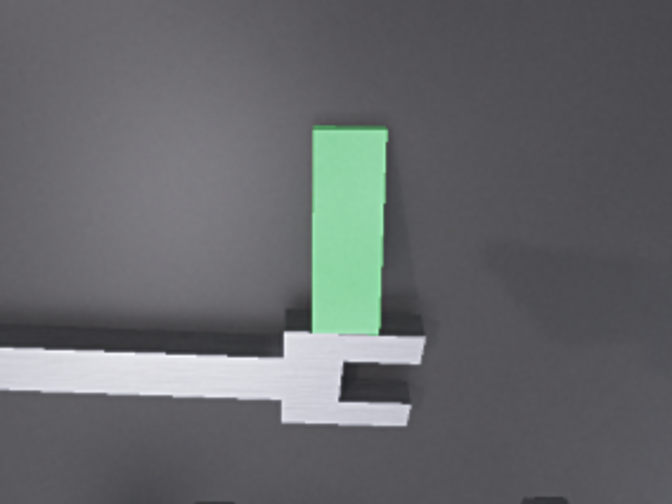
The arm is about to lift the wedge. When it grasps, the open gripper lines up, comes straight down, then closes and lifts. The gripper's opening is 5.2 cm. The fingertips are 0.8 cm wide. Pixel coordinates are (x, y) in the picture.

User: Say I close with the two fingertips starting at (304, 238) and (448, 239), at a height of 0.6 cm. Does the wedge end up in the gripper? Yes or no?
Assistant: Yes
